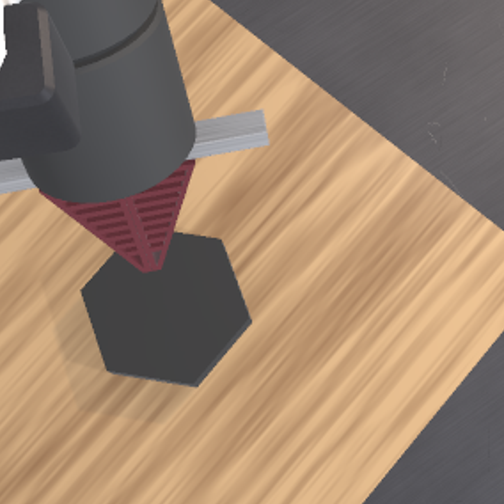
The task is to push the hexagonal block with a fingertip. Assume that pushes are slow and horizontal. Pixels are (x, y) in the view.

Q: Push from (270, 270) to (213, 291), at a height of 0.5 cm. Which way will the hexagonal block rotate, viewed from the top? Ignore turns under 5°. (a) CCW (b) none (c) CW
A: b
